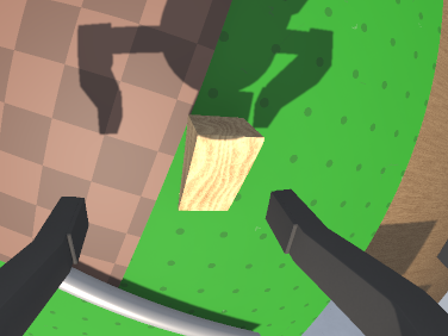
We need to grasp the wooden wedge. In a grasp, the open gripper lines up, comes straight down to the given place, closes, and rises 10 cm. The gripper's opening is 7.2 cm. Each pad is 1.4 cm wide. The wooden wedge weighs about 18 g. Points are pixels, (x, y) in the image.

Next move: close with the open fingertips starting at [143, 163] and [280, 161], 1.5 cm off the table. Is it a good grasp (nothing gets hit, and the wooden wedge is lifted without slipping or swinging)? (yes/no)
yes
